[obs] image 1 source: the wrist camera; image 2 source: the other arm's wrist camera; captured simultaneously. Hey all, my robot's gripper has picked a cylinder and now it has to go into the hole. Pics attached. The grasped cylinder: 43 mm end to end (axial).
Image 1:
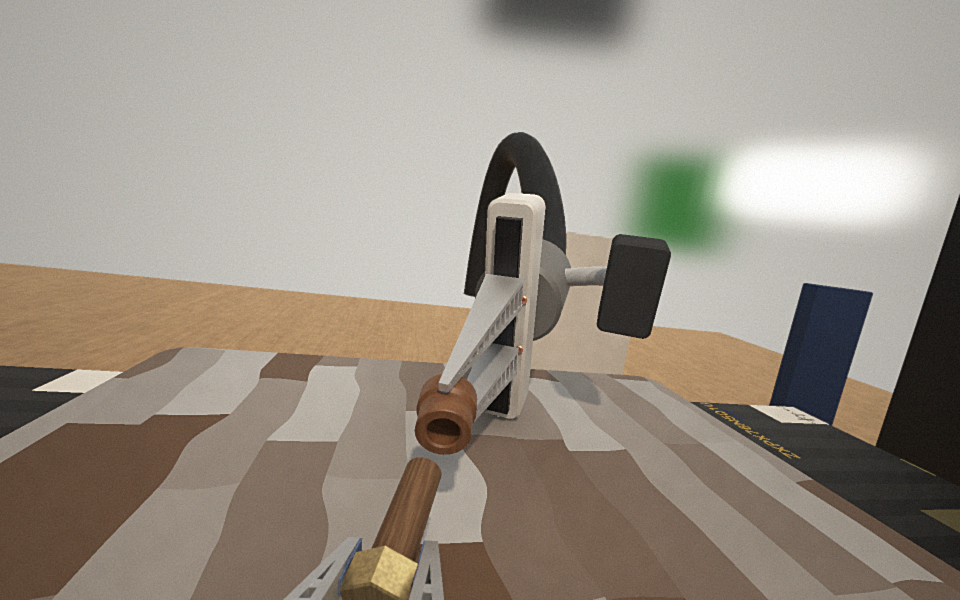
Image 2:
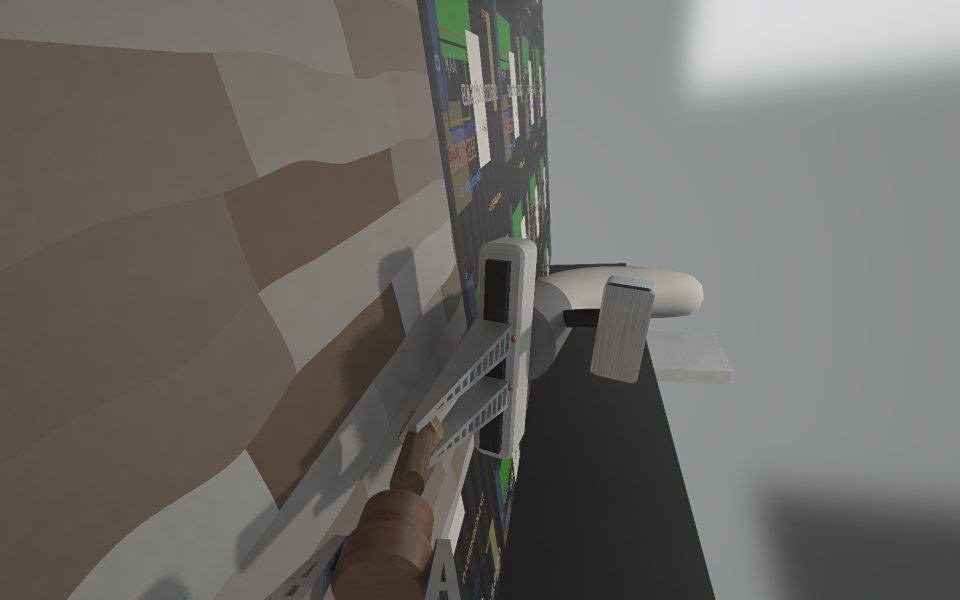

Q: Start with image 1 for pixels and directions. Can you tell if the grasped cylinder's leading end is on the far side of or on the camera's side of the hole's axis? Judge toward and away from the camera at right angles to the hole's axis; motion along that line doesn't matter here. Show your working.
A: Image 1: tip at (423, 471), hole at (442, 433)
Image 2: tip at (407, 485), hole at (398, 517)
Let g be the gap along the axis, d the offset away from image 1's camera, and s the offset to the right in image 1
s ≈ -4.4 mm
In image 1 it looks 13.1 mm out along the axis: 0.66 g + 0.75 d + 0.02 s = 13.1
In image 2 it looks 10.1 mm out along the axis: 0.73 g - 0.25 d + 0.63 s = 10.1
Solving: g = 18.2 mm, d = 1.6 mm
Answer: far side

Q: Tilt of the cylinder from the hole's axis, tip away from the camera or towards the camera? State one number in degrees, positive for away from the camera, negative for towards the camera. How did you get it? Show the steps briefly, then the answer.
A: Tip at (423, 471)
30 mm back along its center line: (392, 556)
If it were straight, that would be at (406, 556)
The difference has a component of 3.1 px away from the camera
At about 2.41 px/mm, that's 3.1 / 2.41 = 1.3 mm
Its back end leans asin(1.3 / 30) = 2° that way, so its tip points towards the camera
Answer: -2

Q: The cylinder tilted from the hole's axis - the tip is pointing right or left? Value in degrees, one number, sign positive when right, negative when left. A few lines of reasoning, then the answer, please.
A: Tip at (423, 471)
30 mm back along its center line: (392, 556)
If it were straight, that would be at (406, 556)
The difference has a component of 14.2 px left
At about 3.63 px/mm, that's 14.2 / 3.63 = 3.9 mm
Its back end leans asin(3.9 / 30) = 7° that way, so its tip points right
Answer: +7
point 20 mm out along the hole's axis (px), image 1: (436, 474)
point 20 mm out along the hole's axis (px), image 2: (410, 471)
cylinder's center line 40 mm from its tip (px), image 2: (421, 430)
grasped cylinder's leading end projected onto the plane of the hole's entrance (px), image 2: (396, 528)
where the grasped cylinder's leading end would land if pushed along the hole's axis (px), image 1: (431, 434)
